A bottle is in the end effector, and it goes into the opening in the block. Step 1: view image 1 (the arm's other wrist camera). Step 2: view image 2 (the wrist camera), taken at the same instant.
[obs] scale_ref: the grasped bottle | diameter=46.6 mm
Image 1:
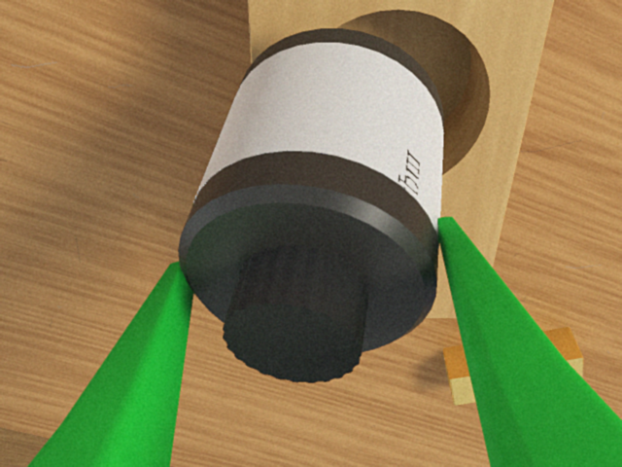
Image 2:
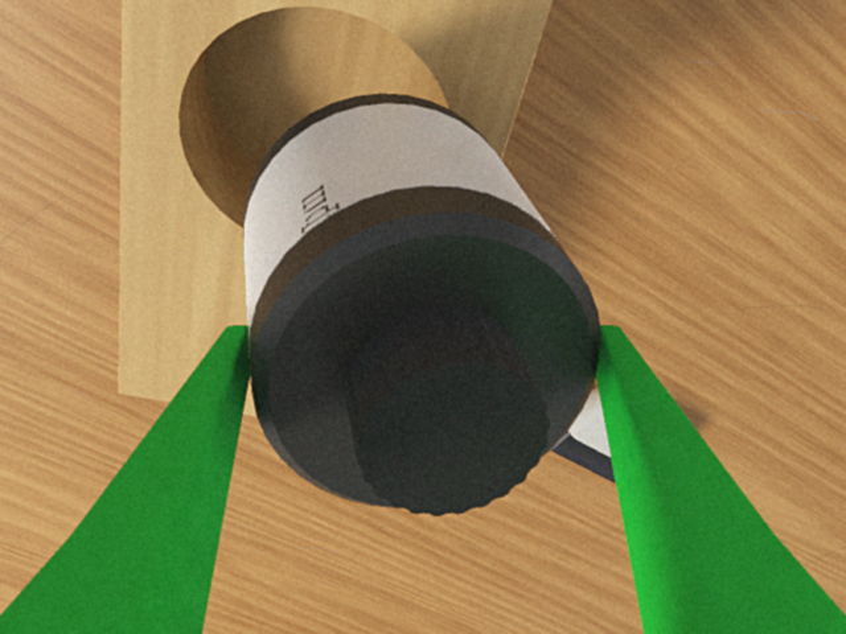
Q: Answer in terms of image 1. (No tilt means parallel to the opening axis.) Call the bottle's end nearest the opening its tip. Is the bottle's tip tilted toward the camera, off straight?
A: Yes.
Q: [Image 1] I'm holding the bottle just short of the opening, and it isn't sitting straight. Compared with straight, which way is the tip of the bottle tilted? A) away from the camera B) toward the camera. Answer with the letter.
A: B
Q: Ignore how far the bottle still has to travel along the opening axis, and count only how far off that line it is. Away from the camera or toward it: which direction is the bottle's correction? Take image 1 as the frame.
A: Away from the camera.
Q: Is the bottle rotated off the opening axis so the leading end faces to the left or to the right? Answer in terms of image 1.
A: Right
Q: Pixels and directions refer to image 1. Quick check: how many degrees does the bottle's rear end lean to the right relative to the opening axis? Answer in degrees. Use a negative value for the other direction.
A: -12
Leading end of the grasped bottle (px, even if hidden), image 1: (339, 116)
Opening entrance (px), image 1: (389, 109)
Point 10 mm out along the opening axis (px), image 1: (394, 128)
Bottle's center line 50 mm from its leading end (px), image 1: (303, 289)
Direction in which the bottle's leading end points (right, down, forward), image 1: [0.16, -0.73, 0.67]
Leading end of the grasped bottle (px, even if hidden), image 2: (378, 219)
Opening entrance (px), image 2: (316, 141)
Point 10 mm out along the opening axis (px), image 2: (310, 169)
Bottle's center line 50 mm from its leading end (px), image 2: (434, 383)
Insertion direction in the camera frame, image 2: [0.02, -0.64, 0.77]
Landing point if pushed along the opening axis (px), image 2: (382, 180)
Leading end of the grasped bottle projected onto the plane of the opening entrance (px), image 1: (336, 90)
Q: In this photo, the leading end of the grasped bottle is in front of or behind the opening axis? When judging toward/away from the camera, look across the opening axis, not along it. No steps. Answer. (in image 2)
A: Behind
